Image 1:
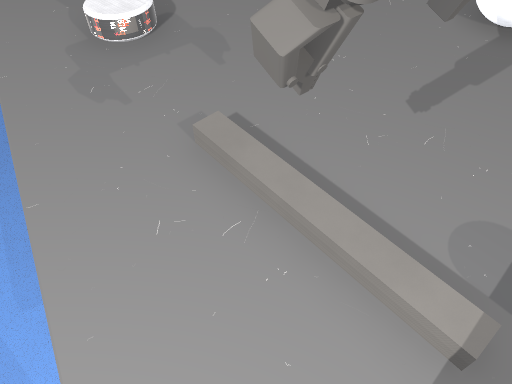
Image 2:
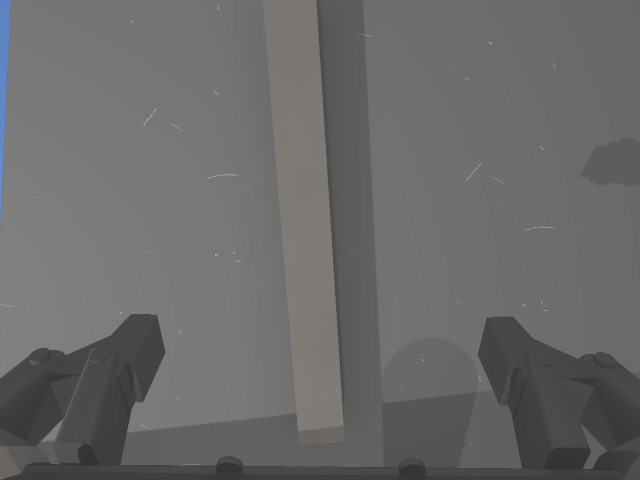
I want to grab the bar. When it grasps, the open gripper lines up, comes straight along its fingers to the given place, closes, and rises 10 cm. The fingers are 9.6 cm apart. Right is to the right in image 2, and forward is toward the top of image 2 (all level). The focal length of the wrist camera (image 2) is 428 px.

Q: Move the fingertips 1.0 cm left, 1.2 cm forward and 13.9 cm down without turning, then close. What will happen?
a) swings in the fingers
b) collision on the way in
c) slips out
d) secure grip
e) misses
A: d
